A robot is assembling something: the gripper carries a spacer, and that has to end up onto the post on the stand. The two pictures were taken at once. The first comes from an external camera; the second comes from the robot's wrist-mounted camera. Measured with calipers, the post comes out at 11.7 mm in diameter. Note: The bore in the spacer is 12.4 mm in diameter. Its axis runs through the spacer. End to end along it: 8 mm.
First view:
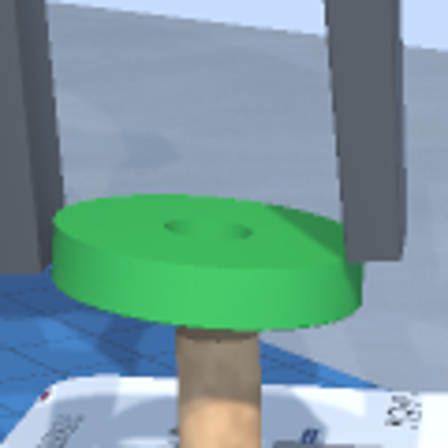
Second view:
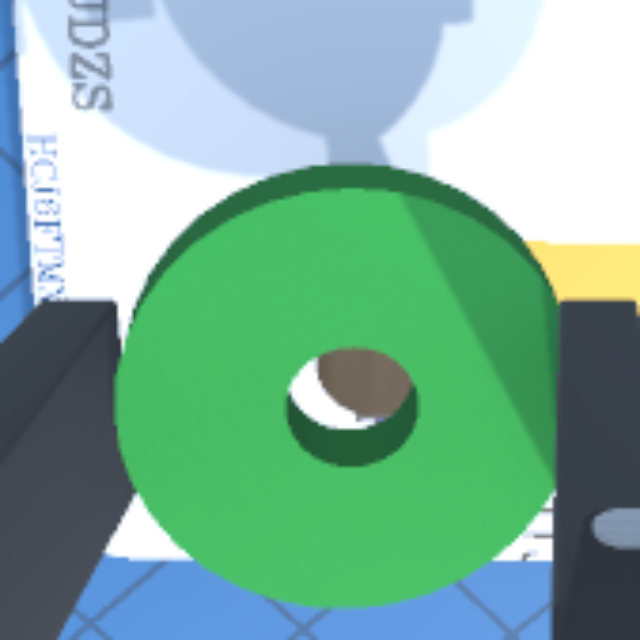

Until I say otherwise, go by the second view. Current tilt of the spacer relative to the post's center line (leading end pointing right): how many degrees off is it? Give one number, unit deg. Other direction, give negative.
-5

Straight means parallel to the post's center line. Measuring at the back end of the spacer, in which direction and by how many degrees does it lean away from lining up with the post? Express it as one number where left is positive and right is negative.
-5°

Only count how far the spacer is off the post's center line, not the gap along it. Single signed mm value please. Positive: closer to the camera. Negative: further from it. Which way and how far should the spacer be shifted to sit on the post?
-1.3

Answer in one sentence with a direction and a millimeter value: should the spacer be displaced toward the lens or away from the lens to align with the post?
It should be displaced 1.3 mm away from the lens.
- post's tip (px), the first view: (217, 331)
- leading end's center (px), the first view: (204, 287)
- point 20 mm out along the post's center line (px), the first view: (214, 192)
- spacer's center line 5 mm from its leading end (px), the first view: (206, 253)
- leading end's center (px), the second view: (350, 372)
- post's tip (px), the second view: (373, 364)
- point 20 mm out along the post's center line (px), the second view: (362, 450)
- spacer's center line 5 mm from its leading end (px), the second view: (351, 393)
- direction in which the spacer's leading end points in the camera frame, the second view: [-0.15, -0.33, 0.93]
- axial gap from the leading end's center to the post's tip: 5.8 mm
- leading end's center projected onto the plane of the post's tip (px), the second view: (353, 349)
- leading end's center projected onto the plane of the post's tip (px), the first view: (205, 327)

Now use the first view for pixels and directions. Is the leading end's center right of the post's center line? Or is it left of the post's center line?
left

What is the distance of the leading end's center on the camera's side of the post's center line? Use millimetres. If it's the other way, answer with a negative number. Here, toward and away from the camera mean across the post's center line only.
-1.9

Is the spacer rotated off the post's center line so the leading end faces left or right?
left

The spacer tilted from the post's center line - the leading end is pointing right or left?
left
